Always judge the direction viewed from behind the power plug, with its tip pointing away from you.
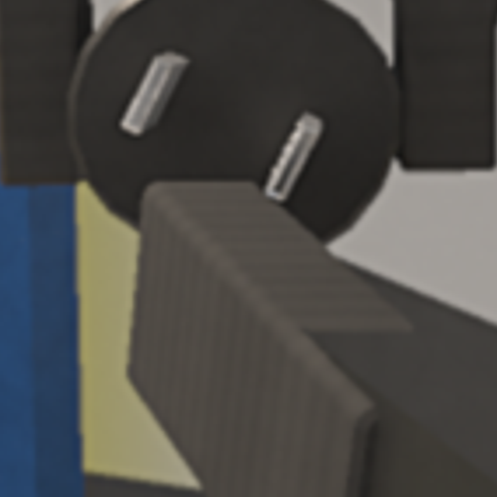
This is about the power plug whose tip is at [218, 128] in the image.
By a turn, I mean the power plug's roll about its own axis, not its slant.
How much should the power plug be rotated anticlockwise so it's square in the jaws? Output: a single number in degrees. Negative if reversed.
-28
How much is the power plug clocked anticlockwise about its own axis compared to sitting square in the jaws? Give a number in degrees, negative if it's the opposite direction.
28
